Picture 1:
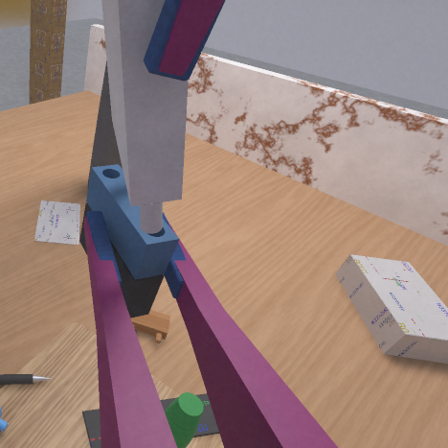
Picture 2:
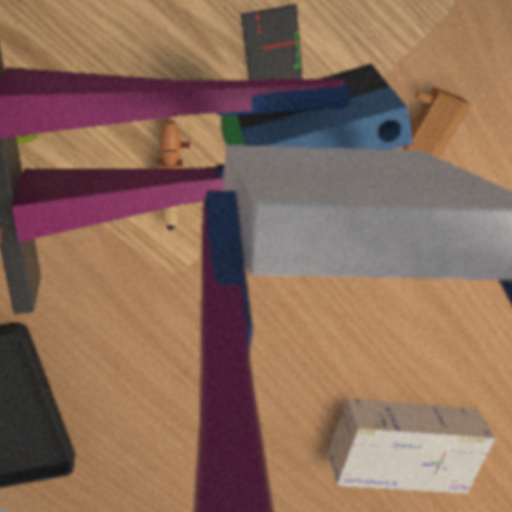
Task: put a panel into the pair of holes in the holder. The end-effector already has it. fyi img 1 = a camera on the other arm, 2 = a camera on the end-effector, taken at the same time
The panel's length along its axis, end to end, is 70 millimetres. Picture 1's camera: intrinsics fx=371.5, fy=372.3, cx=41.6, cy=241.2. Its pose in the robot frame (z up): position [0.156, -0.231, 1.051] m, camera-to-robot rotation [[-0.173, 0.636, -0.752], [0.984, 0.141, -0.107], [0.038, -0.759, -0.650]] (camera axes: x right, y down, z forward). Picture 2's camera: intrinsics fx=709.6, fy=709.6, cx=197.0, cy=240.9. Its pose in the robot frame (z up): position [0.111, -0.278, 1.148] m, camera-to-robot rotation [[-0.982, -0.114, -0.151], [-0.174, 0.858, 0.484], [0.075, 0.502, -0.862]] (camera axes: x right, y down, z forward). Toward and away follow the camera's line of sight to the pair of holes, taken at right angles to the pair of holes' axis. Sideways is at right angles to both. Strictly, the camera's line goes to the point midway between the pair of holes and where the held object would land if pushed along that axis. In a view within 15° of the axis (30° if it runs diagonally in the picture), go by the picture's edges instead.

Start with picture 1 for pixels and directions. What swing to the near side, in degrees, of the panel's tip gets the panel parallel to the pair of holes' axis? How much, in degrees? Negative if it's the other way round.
+5

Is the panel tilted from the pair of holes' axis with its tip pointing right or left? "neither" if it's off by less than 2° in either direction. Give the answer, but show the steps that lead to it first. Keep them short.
Tip at (142, 194)
30 mm back along its center line: (139, 94)
If it were straight, that would be at (171, 91)
The difference has a component of 31.0 px left
At about 4.25 px/mm, that's 31.0 / 4.25 = 7.3 mm
Its rear end leans asin(7.3 / 30) = 14° that way, so its tip points right
Answer: right

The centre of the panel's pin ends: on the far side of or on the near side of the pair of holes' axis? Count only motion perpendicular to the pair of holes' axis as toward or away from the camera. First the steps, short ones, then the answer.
Picture 1: tip at (142, 194), pair of holes at (130, 199)
Picture 2: tip at (311, 162), pair of holes at (329, 147)
Let g be the gap along the axis, d the offset away from picture 1's camera, and s the offset to the right in picture 1
s ≈ 2.9 mm
In picture 1 it looks 2.1 mm out along the axis: 0.83 g + 0.56 d - 0.01 s = 2.1
In picture 2 it looks -5.4 mm across the axis (right is positive): 0.67 d - 0.74 s = -5.4
Solving: g = 5.8 mm, d = -4.9 mm
Answer: near side

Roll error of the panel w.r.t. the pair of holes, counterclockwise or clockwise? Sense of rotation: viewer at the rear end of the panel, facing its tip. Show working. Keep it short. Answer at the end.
Across its tip, its midline runs from (133, 195) to (151, 193)
Matched to the pair of holes, that would run from (133, 197) to (150, 191)
So it's rolled about 19° clockwise
Answer: clockwise
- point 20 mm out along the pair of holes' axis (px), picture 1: (146, 141)
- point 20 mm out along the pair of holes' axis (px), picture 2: (346, 183)
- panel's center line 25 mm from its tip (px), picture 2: (333, 182)
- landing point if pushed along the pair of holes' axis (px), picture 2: (306, 152)
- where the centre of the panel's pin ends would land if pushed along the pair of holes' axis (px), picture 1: (137, 210)

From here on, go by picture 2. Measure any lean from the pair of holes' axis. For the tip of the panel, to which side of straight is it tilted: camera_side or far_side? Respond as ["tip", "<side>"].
["tip", "far_side"]

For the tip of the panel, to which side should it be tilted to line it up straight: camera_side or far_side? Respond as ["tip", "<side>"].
["tip", "camera_side"]
